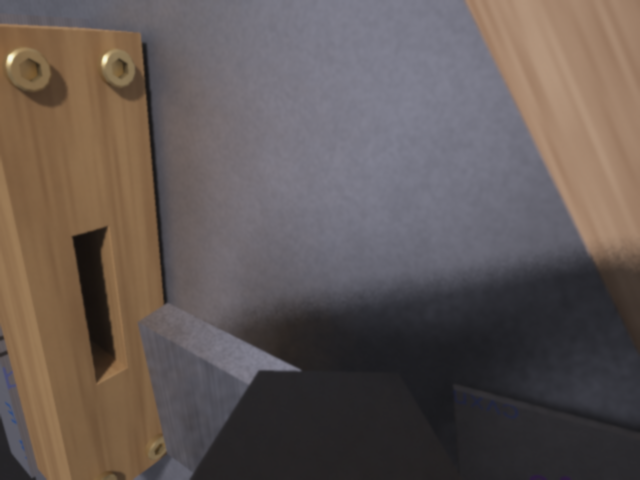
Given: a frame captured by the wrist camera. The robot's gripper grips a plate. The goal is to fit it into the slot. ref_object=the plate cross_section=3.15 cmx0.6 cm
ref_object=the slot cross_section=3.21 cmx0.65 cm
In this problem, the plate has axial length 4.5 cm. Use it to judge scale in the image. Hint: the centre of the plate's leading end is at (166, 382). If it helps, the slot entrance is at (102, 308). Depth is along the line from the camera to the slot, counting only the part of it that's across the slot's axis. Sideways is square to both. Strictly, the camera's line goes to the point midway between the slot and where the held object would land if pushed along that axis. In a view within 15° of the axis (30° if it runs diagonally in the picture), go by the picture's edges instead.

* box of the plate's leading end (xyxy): [136, 302, 190, 453]
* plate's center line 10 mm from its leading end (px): (207, 408)
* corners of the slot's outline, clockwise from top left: (72, 236), (108, 226), (126, 367), (97, 383)
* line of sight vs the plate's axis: 53 degrees
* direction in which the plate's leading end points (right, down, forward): [-0.83, -0.28, 0.48]
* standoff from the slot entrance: 18 mm
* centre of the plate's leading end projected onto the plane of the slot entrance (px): (109, 340)
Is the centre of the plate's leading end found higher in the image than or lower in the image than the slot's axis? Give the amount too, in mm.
4 mm lower
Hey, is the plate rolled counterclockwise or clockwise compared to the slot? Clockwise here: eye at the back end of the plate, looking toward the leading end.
counterclockwise
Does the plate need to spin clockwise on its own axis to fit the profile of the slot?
yes
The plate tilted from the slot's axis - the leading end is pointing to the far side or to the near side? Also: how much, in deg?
3 degrees to the near side
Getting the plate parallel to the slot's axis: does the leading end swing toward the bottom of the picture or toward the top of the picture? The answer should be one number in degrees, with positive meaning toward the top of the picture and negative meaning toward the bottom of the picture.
3
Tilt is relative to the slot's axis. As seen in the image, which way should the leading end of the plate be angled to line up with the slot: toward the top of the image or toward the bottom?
top
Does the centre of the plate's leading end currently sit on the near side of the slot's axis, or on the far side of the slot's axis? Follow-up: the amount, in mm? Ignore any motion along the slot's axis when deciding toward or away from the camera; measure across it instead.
6 mm to the far side
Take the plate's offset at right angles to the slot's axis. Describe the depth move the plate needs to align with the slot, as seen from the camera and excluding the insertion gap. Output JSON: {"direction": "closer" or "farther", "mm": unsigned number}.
{"direction": "closer", "mm": 6}
